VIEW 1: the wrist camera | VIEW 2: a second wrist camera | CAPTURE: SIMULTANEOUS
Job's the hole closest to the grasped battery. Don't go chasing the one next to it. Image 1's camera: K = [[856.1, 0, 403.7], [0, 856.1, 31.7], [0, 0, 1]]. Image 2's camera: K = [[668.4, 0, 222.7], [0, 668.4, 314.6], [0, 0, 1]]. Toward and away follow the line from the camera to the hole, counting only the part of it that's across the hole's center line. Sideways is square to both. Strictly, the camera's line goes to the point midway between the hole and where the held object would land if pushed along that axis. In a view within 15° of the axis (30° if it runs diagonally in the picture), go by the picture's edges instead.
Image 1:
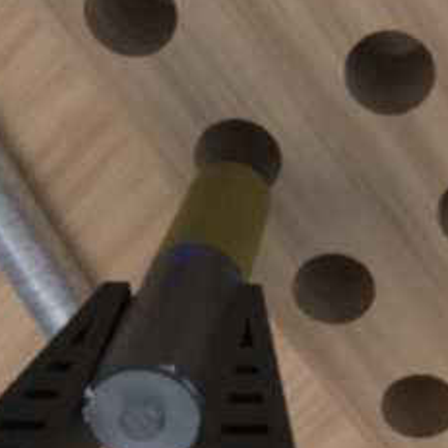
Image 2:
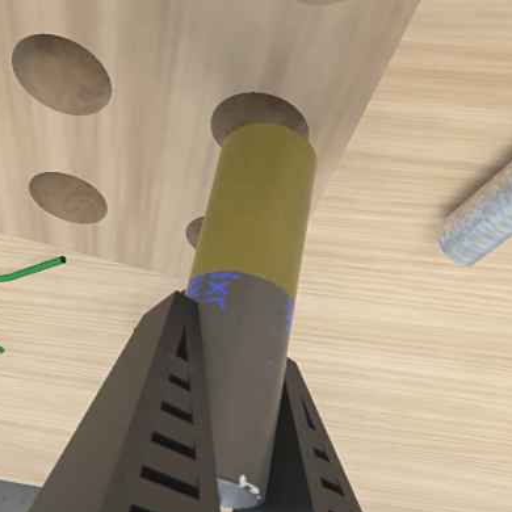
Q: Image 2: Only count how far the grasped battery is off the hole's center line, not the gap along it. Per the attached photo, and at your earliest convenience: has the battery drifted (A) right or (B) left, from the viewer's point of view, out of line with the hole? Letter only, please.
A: A
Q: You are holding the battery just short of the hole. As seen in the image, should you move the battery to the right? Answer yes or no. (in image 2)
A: No
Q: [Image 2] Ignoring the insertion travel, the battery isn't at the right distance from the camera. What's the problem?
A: It's too close to the camera.
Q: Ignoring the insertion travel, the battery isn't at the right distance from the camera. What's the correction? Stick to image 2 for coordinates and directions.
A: Move it farther from the camera.
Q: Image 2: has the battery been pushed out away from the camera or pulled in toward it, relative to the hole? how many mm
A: pulled in toward the camera, 2.9 mm
